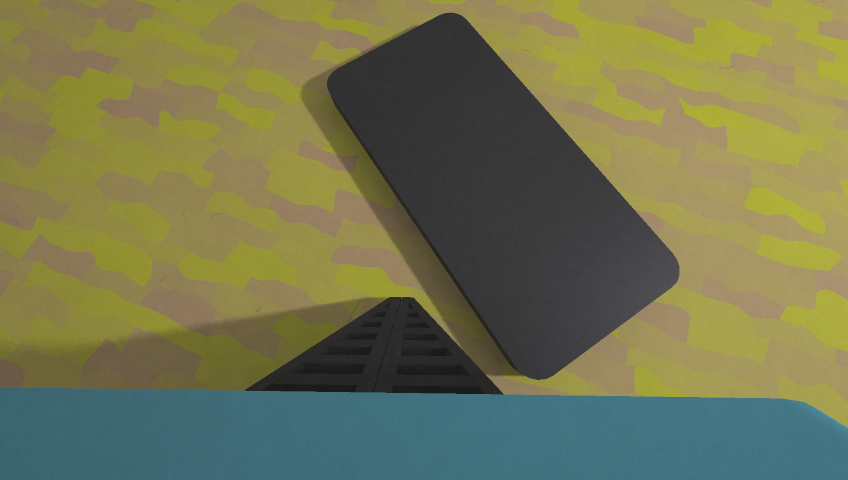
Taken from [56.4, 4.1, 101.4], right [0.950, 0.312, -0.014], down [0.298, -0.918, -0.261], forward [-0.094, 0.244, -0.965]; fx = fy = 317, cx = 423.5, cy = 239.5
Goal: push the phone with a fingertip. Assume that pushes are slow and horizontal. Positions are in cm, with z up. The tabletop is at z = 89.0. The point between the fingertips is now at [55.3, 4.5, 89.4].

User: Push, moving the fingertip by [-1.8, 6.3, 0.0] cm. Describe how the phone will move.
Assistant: It slides, and turns clockwise by about 15° (seen from above).

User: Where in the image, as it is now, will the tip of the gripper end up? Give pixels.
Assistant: [409, 148]

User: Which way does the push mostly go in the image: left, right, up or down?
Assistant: up
